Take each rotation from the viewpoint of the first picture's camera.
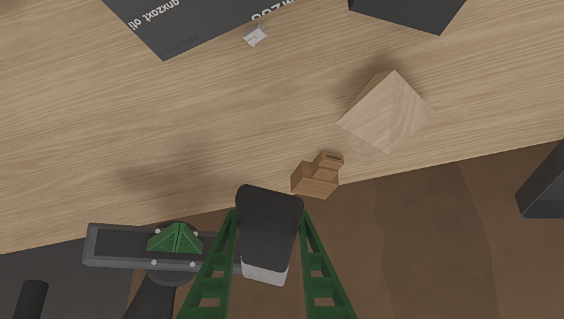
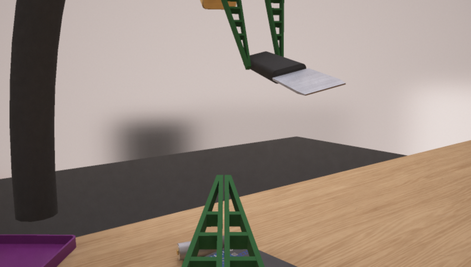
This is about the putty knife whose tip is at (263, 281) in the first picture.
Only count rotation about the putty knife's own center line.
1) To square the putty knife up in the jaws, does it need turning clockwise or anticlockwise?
anticlockwise
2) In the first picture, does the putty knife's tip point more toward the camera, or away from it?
away
